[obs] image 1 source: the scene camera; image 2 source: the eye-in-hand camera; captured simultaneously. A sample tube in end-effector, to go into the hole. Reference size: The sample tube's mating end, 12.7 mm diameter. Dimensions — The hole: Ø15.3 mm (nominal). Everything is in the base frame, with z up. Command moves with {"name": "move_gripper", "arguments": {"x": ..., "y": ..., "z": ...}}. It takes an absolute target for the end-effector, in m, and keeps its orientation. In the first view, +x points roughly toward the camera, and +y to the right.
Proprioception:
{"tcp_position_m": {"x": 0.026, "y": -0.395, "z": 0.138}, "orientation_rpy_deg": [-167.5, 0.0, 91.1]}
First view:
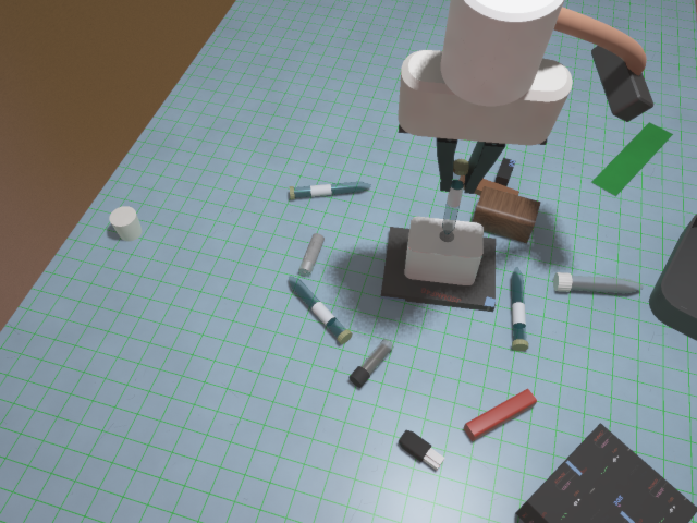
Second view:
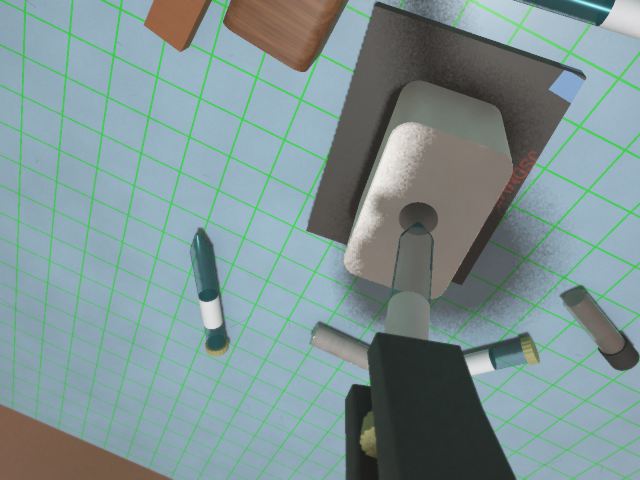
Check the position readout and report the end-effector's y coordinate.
-0.395
